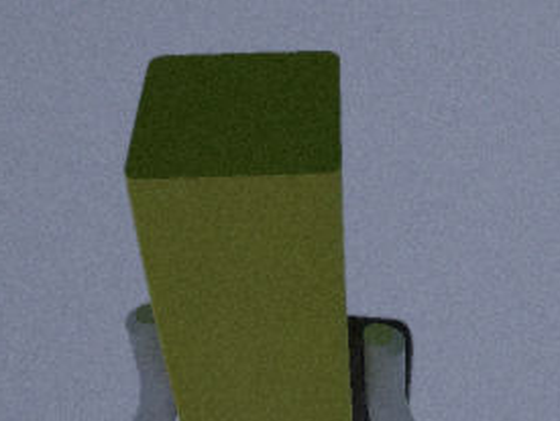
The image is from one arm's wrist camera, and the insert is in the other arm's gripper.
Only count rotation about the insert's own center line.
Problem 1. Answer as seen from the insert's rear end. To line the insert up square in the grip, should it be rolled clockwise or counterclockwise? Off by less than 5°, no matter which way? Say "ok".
Counterclockwise
